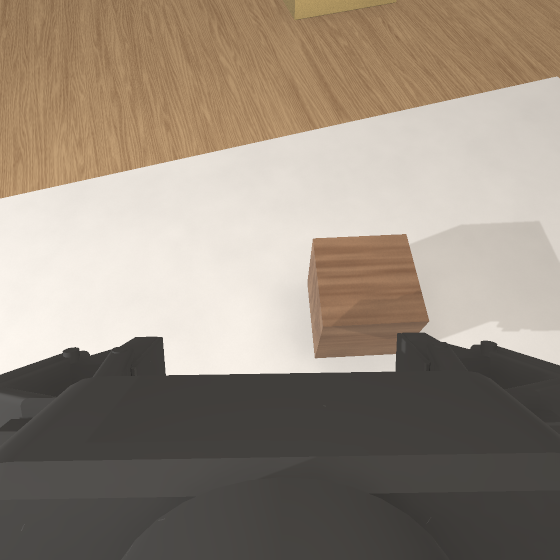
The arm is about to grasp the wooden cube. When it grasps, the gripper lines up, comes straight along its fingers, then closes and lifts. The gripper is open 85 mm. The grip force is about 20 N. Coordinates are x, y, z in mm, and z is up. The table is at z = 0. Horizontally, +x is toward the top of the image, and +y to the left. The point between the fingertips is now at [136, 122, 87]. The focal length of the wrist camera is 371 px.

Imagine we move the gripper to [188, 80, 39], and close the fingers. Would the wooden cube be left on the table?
No

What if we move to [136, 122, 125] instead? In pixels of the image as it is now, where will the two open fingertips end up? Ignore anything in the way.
[127, 326] and [431, 321]

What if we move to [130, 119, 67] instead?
[182, 392] and [390, 389]
